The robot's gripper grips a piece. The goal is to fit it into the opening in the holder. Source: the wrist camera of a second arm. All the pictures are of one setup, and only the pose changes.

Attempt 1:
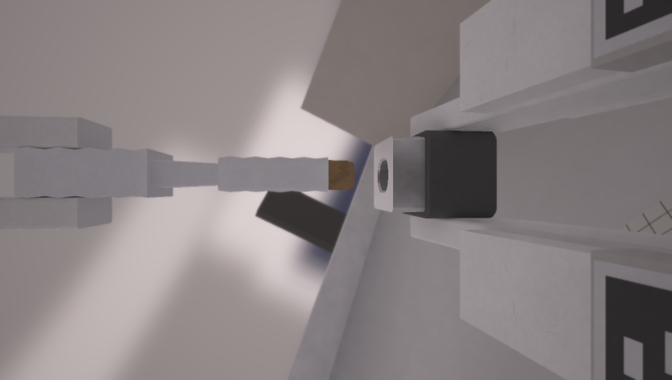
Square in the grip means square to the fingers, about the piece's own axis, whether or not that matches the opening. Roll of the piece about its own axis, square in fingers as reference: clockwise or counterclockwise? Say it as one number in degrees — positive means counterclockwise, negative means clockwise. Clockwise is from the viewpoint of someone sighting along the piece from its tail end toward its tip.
0
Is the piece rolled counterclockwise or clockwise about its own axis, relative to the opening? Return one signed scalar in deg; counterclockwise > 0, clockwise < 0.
0
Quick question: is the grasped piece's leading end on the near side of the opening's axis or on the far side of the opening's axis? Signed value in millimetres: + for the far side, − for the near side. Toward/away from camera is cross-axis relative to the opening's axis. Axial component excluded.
0.0
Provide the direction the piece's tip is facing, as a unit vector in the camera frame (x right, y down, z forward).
[0.99, 0.00, 0.11]
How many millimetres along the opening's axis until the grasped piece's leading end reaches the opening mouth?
7.7 mm

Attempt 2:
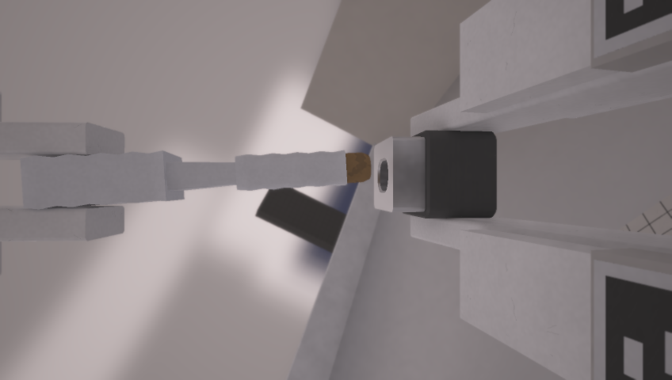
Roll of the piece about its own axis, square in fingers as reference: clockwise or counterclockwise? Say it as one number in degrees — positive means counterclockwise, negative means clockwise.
0
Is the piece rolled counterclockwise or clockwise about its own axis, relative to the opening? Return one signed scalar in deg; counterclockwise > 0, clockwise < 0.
0
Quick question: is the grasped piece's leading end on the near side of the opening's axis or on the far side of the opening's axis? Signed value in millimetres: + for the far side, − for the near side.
0.2
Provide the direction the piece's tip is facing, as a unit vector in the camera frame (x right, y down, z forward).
[0.98, -0.06, 0.18]
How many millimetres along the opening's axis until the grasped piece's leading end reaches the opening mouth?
4.0 mm

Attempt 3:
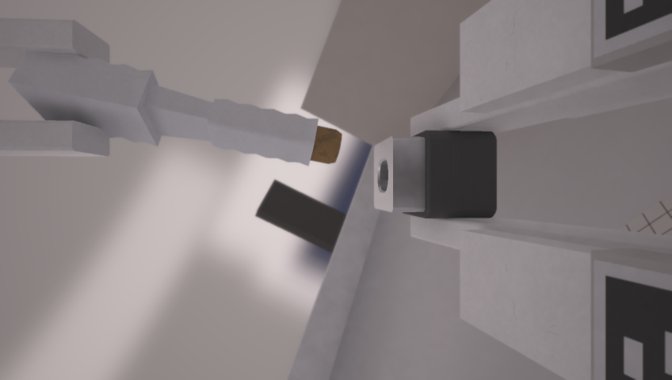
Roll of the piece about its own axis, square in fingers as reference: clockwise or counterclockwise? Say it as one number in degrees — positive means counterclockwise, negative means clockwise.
23
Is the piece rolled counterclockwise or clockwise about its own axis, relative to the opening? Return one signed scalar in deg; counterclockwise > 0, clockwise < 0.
23
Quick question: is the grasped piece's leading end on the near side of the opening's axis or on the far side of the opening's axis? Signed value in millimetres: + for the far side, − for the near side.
3.1
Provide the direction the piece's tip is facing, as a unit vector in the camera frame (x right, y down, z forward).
[0.98, 0.19, 0.11]
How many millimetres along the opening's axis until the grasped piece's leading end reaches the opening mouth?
10.8 mm

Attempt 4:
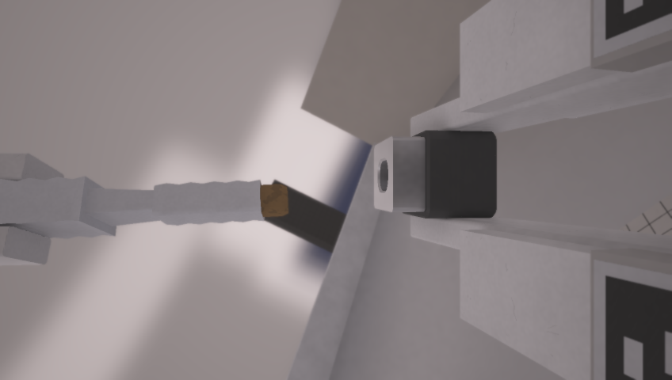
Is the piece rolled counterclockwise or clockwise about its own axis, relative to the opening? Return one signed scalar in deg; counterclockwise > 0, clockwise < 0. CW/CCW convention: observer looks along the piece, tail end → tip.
18
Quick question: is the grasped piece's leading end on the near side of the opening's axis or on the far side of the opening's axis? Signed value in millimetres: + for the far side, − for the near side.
5.5
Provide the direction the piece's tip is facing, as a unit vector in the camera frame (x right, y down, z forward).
[0.99, -0.04, 0.11]
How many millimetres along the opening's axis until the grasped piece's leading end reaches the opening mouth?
23.6 mm

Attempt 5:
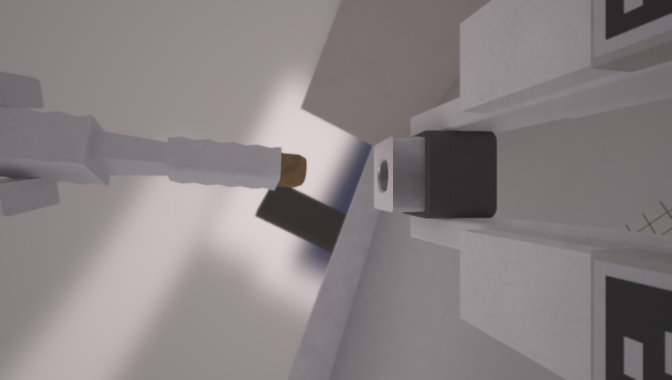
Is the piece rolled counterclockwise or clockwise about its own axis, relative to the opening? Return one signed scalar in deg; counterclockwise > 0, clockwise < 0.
14
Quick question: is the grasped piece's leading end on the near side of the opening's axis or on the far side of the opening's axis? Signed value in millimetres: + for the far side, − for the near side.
3.1
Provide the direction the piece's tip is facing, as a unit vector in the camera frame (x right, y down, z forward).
[0.96, 0.08, 0.27]
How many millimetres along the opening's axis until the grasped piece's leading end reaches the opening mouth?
19.7 mm

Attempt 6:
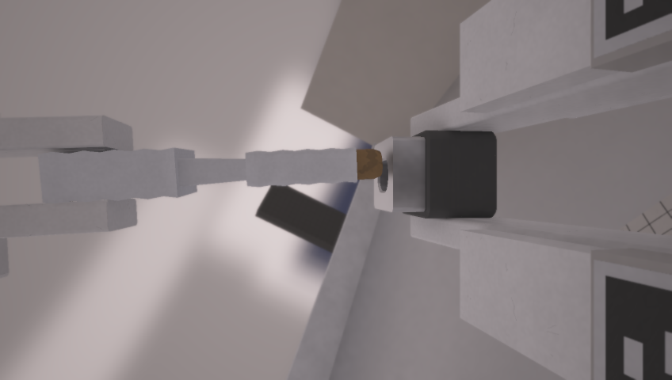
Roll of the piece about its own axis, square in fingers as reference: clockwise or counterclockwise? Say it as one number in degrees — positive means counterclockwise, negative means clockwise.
-4
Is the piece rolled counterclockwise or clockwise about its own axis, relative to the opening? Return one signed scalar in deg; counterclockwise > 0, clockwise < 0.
-4
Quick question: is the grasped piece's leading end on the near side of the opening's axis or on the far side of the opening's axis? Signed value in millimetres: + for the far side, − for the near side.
-1.4
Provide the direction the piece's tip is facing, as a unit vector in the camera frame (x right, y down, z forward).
[0.99, -0.05, 0.12]
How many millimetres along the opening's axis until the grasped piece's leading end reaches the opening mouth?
1.5 mm

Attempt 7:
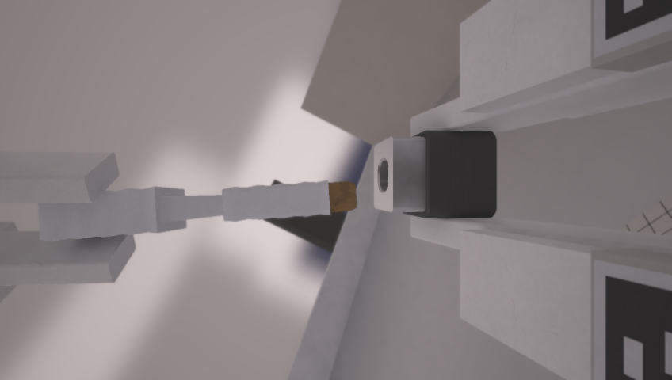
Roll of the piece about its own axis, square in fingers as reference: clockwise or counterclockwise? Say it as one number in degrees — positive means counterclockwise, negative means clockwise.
29
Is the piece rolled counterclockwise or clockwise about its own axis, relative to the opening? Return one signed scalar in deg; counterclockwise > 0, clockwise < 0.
2
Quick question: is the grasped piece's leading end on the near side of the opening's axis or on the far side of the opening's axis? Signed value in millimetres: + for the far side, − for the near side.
-0.1
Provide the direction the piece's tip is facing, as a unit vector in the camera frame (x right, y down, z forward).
[1.00, -0.07, 0.02]
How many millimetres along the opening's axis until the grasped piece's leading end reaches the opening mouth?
6.9 mm

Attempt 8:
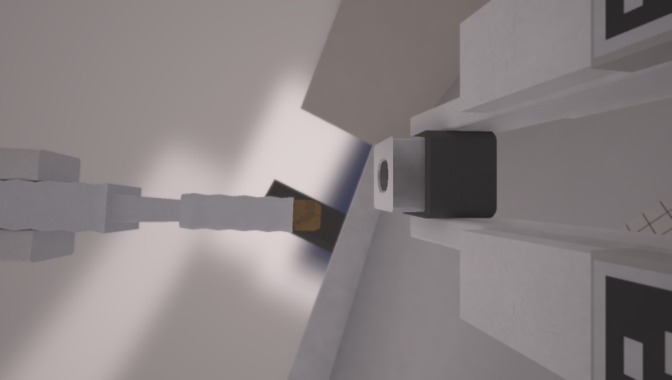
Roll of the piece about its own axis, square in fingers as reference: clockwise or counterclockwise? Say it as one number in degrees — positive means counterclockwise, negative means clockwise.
0
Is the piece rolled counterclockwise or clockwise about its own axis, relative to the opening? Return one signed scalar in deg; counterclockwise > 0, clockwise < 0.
3
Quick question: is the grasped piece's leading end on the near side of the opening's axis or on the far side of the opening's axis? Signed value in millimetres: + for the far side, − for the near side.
-0.5
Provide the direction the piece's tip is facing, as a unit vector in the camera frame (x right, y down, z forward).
[0.99, 0.05, 0.10]
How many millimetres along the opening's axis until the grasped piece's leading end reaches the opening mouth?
15.8 mm
